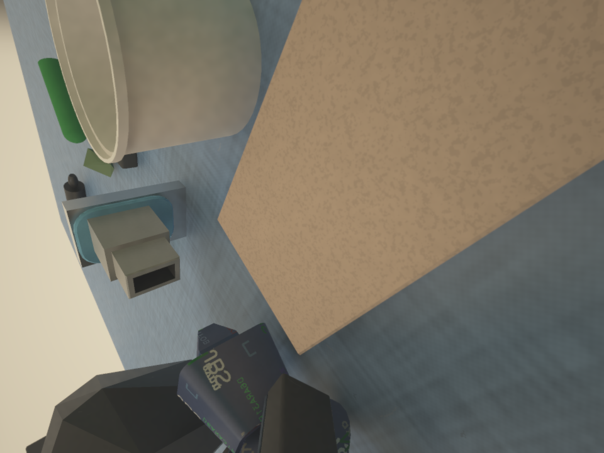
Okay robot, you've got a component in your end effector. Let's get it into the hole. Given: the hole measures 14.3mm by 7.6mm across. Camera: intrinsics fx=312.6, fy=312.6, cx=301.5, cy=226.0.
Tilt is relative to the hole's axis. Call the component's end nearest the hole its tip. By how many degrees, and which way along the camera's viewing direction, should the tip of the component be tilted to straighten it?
3° away from the camera

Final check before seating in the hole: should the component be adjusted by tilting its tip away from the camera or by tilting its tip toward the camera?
It should be adjusted by tilting its tip 3° away from the camera.

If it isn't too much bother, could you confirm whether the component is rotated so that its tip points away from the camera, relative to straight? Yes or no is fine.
No

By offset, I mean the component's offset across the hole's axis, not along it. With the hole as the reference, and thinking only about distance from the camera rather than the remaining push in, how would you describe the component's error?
Further from the camera than the target

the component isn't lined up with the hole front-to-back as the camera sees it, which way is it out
back, away from the camera

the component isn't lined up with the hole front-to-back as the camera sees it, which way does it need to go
forward, toward the camera

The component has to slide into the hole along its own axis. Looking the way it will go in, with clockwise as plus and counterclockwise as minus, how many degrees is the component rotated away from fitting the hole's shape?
+4°

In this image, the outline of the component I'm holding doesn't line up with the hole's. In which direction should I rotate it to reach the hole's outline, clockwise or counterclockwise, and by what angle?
Counterclockwise, 4°.

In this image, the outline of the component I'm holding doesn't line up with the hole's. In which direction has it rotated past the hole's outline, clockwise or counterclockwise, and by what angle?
Clockwise, 4°.

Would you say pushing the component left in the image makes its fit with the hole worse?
No
